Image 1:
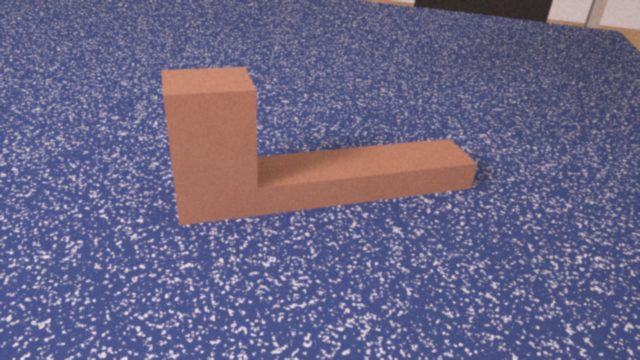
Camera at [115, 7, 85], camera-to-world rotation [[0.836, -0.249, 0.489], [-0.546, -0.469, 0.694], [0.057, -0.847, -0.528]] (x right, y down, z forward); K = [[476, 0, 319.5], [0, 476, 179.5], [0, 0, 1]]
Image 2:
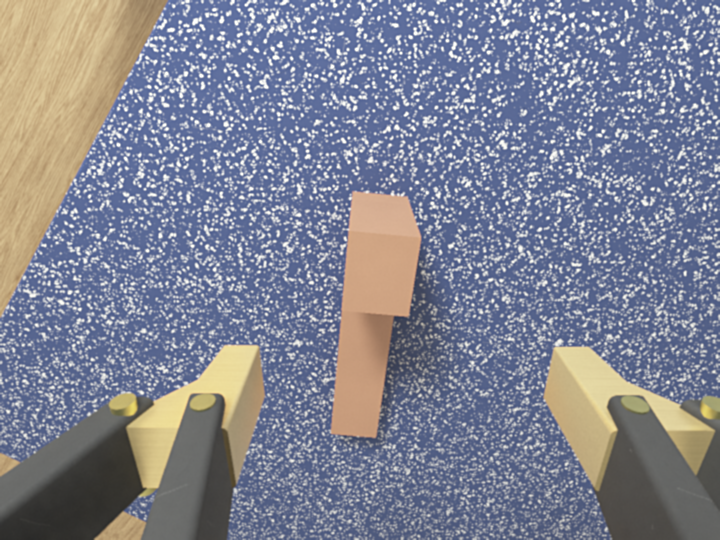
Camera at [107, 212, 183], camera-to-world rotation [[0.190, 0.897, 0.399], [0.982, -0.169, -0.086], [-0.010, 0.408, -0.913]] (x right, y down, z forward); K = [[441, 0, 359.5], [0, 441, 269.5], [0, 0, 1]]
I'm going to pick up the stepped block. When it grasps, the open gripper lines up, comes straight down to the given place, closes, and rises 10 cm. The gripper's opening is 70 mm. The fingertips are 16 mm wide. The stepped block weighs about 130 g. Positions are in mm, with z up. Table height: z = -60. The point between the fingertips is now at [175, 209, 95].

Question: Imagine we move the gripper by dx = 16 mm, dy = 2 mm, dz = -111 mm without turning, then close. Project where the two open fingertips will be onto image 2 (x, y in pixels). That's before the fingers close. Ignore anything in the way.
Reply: [324, 257] and [467, 257]

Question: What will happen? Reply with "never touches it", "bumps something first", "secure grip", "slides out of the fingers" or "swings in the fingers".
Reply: secure grip

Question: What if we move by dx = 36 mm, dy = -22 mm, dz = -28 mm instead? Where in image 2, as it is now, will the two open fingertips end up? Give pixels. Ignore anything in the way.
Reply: [245, 416] and [451, 417]

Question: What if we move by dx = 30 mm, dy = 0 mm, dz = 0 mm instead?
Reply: [292, 461] and [550, 462]

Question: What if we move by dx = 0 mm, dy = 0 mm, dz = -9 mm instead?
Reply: [268, 351] and [534, 353]
